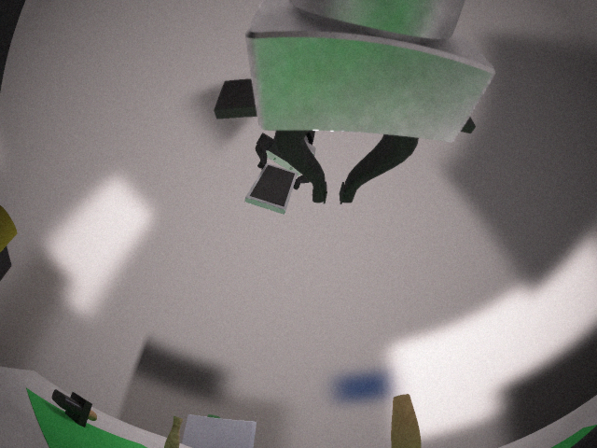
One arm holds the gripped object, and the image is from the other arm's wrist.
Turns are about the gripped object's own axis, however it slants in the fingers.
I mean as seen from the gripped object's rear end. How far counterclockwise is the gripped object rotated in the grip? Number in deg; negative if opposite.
-15.0

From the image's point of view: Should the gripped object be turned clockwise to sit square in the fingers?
yes
